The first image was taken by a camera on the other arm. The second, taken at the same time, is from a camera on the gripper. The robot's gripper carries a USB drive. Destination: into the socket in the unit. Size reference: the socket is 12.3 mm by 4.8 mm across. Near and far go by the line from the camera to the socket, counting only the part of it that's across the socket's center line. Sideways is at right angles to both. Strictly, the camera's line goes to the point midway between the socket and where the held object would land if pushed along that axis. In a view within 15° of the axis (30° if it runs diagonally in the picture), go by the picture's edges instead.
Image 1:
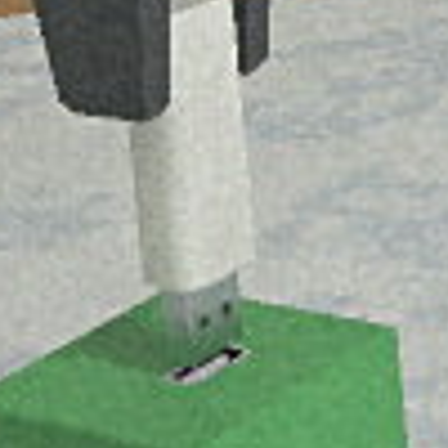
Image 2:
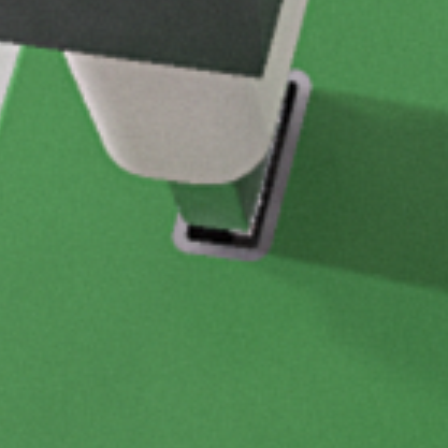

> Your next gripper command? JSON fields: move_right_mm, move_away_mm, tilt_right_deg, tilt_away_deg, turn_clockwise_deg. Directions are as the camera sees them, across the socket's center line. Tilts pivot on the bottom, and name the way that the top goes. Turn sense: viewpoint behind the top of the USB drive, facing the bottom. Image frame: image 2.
{"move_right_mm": 0.0, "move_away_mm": 0.0, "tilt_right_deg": 1, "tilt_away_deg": 0, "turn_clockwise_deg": 0}

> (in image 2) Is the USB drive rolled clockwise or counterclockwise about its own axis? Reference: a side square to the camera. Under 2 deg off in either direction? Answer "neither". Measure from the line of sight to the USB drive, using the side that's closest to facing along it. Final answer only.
Clockwise

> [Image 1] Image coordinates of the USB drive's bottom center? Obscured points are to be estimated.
x=206, y=350

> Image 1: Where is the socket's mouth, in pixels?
x=207, y=364

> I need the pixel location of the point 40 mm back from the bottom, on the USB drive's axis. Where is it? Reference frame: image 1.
x=181, y=80

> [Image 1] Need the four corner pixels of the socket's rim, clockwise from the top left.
x=167, y=378, x=220, y=346, x=247, y=351, x=194, y=384

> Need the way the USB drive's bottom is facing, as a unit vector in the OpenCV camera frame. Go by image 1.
[0.08, 0.97, 0.23]

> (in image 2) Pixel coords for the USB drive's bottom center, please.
x=238, y=145

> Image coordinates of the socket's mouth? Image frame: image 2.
x=243, y=159

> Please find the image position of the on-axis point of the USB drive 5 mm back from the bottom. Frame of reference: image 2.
x=226, y=111

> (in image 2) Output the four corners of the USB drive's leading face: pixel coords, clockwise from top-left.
x=226, y=59, x=293, y=67, x=250, y=234, x=182, y=224

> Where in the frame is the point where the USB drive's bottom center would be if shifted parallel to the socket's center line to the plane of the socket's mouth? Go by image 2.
x=243, y=159

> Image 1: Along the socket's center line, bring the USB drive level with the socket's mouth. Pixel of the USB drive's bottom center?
x=207, y=364

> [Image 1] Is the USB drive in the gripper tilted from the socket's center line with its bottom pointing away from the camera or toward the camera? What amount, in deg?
Away, 1 deg
